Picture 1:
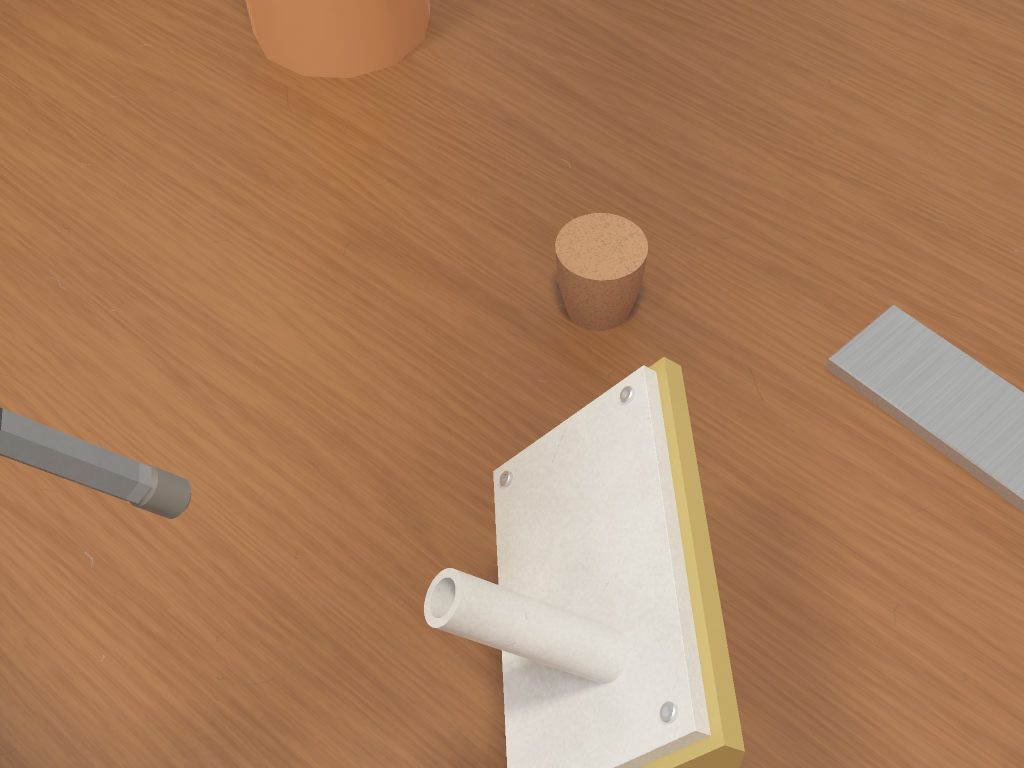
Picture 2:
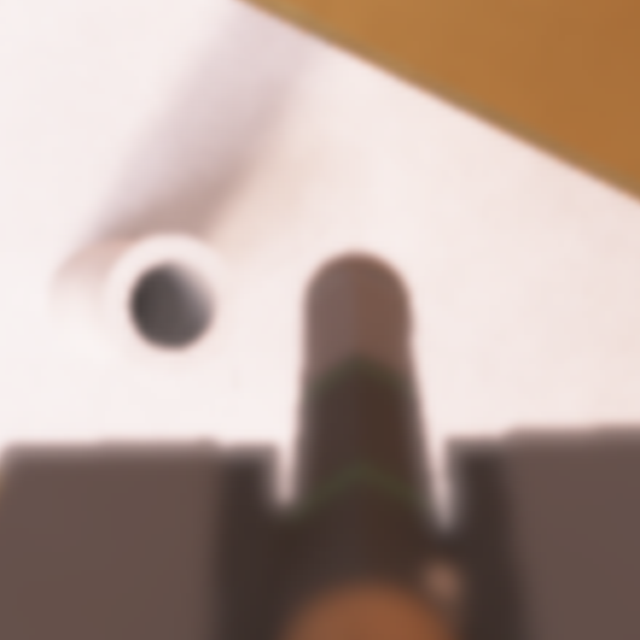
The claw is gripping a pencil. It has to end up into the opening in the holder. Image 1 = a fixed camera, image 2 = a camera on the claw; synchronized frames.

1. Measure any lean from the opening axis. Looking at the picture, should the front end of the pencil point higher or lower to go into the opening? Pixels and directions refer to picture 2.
lower
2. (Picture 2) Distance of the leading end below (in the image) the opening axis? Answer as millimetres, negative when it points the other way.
-0.8
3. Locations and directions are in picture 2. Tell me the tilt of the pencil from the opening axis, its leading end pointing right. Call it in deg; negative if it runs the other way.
13.0
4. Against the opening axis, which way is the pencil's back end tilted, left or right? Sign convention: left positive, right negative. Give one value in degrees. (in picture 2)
13.0
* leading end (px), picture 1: [180, 499]
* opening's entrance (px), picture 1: [442, 597]
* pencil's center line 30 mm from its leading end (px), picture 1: [29, 442]
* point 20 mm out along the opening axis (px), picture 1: [356, 567]
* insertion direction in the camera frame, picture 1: [0.76, 0.37, 0.54]
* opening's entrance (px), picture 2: [172, 305]
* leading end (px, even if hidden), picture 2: [356, 302]
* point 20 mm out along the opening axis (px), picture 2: [213, 308]
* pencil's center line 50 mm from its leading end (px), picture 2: [363, 480]
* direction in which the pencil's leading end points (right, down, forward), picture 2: [0.06, -0.11, 0.99]
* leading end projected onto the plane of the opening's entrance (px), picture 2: [208, 296]
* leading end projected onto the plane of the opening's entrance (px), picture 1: [435, 590]
